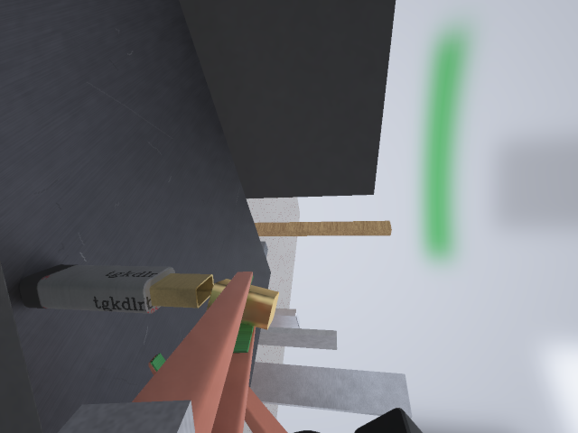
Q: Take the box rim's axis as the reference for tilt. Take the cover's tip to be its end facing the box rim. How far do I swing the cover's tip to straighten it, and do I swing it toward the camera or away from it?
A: 8°, away from the camera

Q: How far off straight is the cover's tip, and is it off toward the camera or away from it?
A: 8°, toward the camera

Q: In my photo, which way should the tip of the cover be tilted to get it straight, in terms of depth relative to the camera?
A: Away from the camera

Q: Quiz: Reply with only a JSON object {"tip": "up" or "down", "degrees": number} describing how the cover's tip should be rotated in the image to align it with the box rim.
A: {"tip": "down", "degrees": 12}

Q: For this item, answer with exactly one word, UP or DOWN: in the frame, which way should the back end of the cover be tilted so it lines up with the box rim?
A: UP

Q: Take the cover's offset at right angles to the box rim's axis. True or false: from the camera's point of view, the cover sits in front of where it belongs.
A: True

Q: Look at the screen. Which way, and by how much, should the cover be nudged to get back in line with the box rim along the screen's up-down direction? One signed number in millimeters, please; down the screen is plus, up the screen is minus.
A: -1.8 mm

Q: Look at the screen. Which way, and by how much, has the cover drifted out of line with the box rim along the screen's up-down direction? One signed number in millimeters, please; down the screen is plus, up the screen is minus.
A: +1.8 mm
